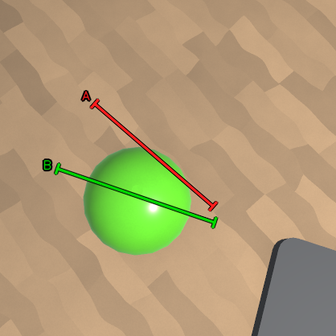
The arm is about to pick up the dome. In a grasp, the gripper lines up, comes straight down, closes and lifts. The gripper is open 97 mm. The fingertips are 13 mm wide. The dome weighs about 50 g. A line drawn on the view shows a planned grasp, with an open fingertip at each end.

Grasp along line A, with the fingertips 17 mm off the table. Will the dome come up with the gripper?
No.
